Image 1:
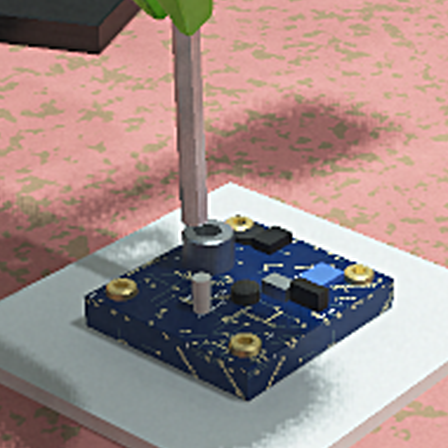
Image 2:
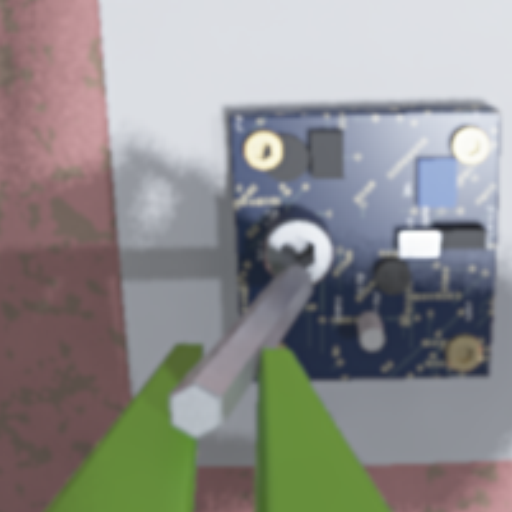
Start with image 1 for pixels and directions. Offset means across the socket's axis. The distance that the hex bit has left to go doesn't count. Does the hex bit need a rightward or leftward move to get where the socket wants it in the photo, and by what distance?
Rightward, 3 mm
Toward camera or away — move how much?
2 mm away from the camera.
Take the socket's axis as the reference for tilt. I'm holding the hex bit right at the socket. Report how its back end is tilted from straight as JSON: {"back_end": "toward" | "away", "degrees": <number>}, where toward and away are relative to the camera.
{"back_end": "away", "degrees": 12}
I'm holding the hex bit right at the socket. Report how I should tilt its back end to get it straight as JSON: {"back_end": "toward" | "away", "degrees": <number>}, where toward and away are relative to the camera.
{"back_end": "toward", "degrees": 12}
